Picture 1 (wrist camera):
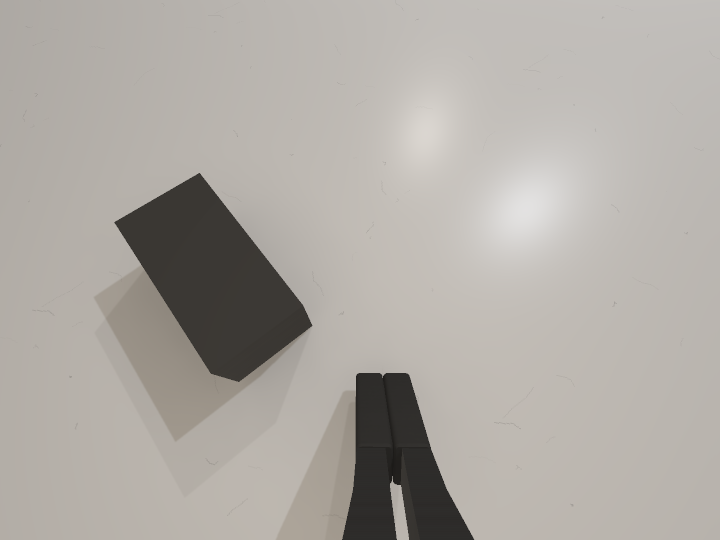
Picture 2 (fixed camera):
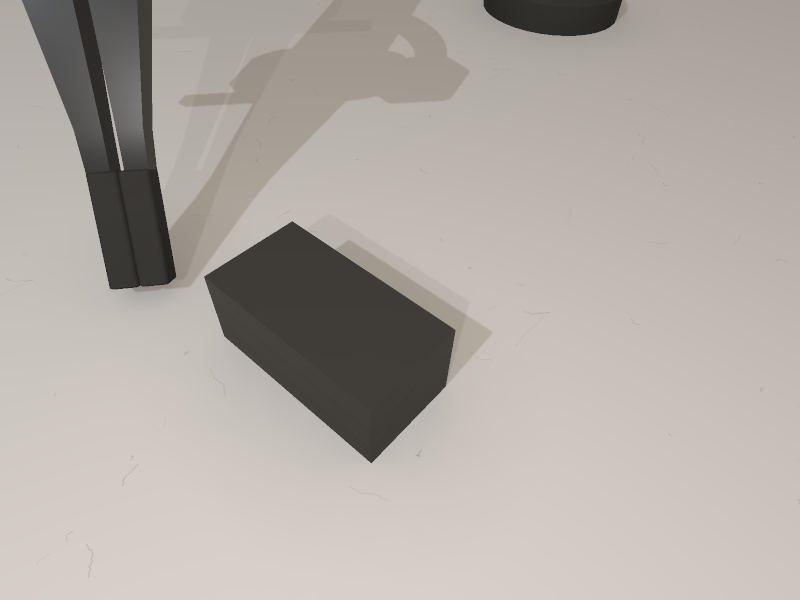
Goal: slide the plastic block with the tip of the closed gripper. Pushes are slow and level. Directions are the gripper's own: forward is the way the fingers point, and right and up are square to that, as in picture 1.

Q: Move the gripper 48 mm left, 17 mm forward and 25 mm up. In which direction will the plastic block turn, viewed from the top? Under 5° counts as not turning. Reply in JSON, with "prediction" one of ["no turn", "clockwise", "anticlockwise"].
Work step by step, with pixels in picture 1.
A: The push goes from (382, 388) to (255, 305).
In picture 1, it goes mostly left.
The center of mass is at (219, 277). Projected to the push's height, it's at (227, 285).
The push's line passes through the center of mass.
Pushing left, through the center of mass, slides it with almost no turn.
Answer: {"prediction": "no turn"}
